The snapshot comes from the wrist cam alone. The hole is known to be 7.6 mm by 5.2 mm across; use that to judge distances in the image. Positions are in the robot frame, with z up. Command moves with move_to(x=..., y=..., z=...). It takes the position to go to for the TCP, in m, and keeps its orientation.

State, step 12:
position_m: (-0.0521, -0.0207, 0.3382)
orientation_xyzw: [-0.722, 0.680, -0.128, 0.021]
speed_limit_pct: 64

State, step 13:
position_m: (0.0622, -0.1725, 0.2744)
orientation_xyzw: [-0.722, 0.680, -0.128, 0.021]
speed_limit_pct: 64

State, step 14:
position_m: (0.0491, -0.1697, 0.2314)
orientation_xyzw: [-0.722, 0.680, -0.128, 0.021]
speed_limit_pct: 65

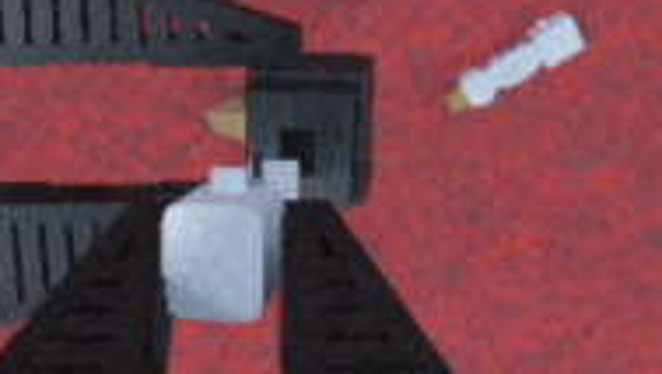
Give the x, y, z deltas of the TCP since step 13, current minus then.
(-0.0131, 0.0028, -0.0430)
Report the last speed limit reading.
65%
